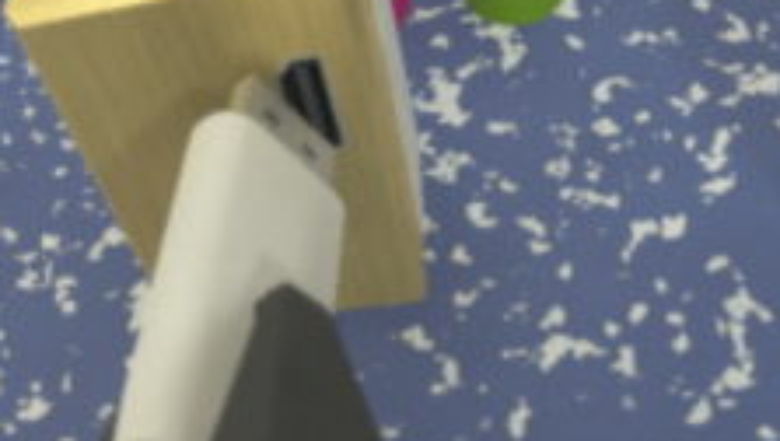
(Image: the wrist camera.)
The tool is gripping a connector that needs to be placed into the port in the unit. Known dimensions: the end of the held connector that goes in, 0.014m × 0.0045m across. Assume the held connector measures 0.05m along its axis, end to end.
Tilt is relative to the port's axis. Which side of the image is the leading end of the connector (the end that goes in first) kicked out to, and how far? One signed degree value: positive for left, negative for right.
-5°
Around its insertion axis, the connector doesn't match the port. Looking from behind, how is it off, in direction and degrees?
Counter-clockwise by 30°
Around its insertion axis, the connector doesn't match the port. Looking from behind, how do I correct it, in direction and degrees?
Clockwise by 30°
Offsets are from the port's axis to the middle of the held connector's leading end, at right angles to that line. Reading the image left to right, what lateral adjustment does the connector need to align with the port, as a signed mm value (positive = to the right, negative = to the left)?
+3.4 mm
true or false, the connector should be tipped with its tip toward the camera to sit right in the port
true
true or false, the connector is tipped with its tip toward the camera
false
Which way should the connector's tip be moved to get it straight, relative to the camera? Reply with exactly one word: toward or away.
toward
